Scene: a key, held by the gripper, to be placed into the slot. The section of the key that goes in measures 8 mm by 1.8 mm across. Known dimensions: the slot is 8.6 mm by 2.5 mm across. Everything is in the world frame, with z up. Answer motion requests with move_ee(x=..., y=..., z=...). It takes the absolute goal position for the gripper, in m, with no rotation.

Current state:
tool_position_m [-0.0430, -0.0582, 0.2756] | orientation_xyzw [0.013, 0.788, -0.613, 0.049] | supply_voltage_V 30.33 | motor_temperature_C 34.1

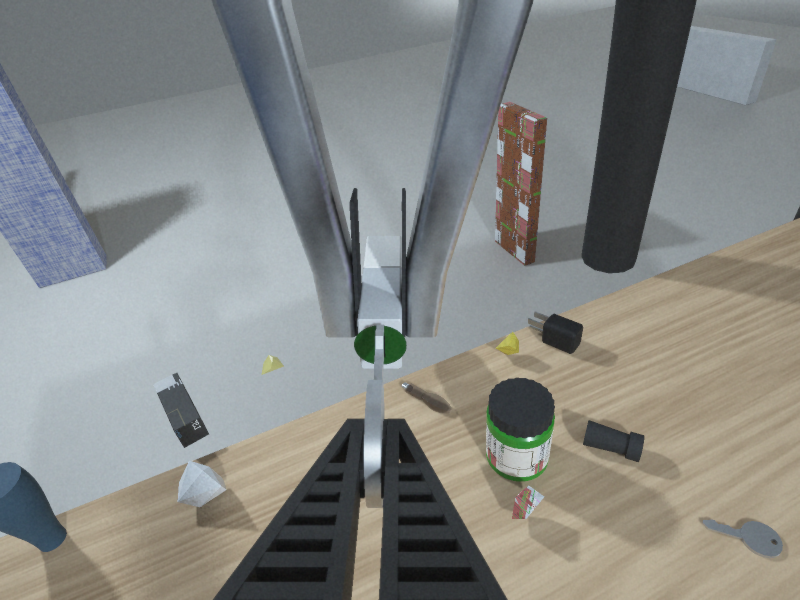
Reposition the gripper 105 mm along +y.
move_ee(x=-0.0430, y=0.0468, z=0.2756)
